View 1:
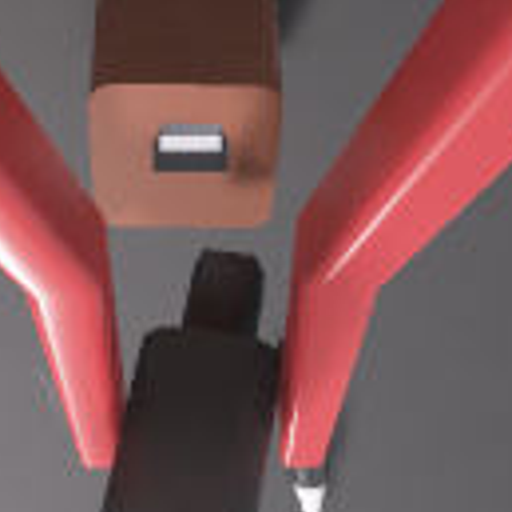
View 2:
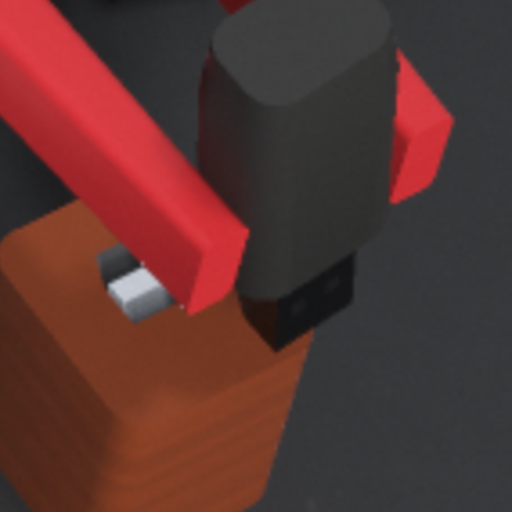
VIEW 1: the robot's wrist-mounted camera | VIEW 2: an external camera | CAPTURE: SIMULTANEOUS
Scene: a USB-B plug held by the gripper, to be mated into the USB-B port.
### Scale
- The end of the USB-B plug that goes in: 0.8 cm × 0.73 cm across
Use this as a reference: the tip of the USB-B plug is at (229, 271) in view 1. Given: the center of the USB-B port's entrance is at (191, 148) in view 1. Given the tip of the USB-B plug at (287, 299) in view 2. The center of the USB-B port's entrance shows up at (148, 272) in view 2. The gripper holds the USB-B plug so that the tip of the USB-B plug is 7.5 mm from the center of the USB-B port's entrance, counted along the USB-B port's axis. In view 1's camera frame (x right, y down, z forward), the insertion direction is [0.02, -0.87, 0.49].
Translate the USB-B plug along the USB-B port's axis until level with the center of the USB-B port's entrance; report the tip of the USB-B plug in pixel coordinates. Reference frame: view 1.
(228, 220)
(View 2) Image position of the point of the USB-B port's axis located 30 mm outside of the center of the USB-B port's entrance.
(205, 55)
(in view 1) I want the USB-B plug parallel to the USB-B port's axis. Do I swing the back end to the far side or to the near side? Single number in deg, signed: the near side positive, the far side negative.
-1
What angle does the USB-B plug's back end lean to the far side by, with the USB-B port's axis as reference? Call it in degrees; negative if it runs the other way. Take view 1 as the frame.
-1
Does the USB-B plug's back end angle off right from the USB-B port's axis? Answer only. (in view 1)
No
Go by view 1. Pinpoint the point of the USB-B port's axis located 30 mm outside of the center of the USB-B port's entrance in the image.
(191, 384)
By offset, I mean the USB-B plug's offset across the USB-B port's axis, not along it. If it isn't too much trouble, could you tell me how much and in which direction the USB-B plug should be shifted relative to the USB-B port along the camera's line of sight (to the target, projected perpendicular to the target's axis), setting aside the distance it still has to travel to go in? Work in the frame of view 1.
12.0 mm toward the camera
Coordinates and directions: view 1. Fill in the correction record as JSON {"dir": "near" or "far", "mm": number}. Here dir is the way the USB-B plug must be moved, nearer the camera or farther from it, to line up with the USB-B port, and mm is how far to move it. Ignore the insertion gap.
{"dir": "near", "mm": 12.0}
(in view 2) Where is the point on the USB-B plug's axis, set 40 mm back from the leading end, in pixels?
(301, 38)
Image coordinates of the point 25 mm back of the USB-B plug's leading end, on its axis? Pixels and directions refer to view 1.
(191, 465)
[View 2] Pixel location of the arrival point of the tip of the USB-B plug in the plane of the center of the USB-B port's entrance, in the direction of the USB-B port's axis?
(271, 350)
